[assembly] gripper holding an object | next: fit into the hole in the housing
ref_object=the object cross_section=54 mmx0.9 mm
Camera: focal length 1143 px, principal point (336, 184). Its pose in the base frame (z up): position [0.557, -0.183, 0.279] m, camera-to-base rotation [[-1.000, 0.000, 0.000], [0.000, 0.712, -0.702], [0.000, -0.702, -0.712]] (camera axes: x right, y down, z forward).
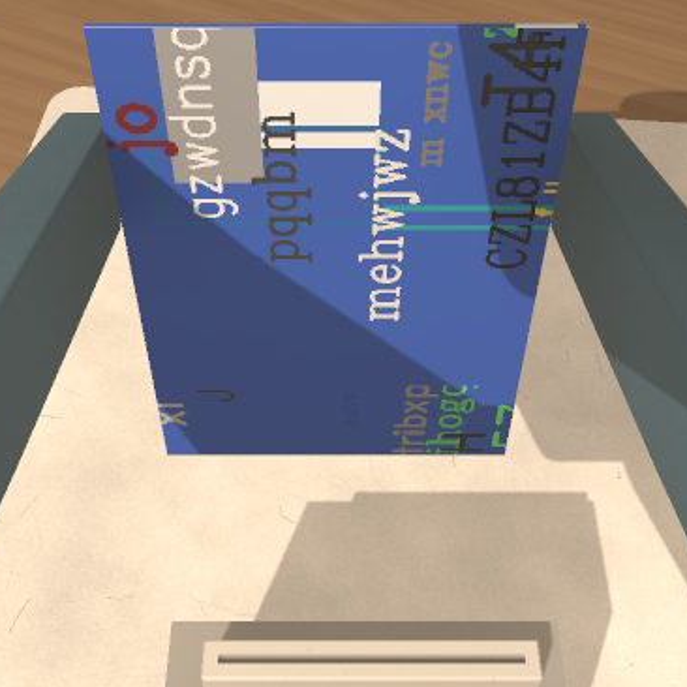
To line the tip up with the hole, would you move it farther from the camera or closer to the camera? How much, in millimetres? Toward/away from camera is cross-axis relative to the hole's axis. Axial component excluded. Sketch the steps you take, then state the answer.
Tip at (336, 453), hole at (371, 658)
Gap along the axis ≈ 43.1 mm
Pushed straight in, it lands at (336, 576)
Its miss has a component of 80.7 px farther from the camera
Scale that way ≈ 5.35 px/mm
Offset = 80.7 / 5.35 = 15.1 mm
Answer: Closer, 15.1 mm

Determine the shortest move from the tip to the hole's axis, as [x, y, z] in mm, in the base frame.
[-6.3, 15.3, 0.0]

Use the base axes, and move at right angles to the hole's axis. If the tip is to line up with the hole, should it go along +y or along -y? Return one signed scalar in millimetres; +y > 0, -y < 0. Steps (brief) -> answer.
Move right ≈ 6.9 mm, along [-1.00, 0.04, 0.00]
Move farther from the camera ≈ -15.1 mm, along [-0.04, -1.00, 0.00]
y: 6.9 × 0.04 + -15.1 × -1.0 = 15.4 mm
Answer: +15.4

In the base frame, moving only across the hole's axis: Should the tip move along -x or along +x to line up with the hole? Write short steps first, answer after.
Move right ≈ 6.9 mm, along [-1.00, 0.04, 0.00]
Move farther from the camera ≈ -15.1 mm, along [-0.04, -1.00, 0.00]
x: 6.9 × -1.0 + -15.1 × -0.04 = -6.3 mm
Answer: -x

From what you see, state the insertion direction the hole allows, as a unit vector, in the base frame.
[0.00, 0.00, -1.00]

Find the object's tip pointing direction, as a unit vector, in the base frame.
[0.00, 0.00, -1.00]

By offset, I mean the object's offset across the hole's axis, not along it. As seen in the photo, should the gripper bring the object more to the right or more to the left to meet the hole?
It should bring it more to the right.

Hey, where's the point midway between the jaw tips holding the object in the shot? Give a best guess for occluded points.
(336, 172)

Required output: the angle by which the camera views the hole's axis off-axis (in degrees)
22 deg

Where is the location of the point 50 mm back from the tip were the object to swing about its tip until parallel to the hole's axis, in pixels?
(336, 247)
